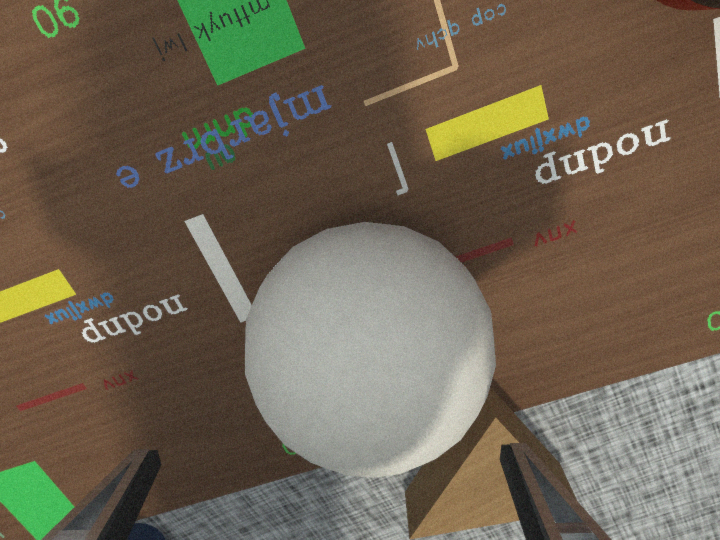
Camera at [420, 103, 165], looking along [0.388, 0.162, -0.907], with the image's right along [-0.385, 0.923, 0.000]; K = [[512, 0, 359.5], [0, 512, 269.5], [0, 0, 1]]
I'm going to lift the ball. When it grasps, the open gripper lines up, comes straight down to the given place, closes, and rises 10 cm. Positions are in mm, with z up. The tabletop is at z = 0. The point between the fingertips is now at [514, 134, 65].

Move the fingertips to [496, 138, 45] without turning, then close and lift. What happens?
It's held firmly, and lifts cleanly.

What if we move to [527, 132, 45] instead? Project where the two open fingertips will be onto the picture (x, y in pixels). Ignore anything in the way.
[165, 437] and [455, 432]

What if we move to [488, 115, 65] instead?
[108, 357] and [484, 351]

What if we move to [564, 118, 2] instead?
[148, 413] and [366, 409]
